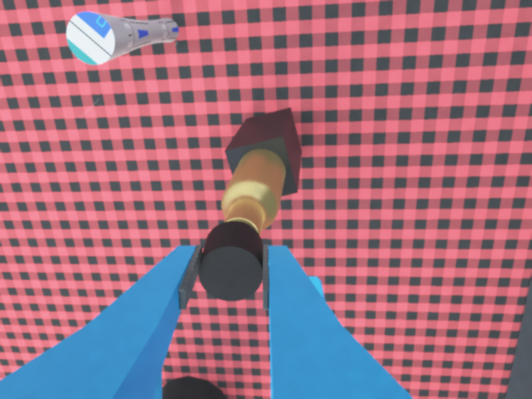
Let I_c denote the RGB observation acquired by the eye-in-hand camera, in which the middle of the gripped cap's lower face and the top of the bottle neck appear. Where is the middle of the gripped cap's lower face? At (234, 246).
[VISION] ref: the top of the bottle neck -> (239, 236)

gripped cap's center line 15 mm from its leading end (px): (231, 270)

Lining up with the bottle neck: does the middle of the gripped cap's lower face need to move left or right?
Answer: right

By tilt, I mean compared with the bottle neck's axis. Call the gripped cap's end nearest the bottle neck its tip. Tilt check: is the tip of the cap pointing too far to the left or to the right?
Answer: left

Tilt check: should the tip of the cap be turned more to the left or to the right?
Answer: right
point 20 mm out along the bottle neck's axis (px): (229, 264)
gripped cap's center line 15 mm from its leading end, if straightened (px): (225, 269)
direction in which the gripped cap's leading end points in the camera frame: [0.00, -0.40, 0.92]
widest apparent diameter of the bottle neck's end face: 40 px
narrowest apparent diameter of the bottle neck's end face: 35 px
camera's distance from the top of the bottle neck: 16.0 cm
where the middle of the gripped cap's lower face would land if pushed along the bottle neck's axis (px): (238, 234)
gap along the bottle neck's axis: 8.7 mm
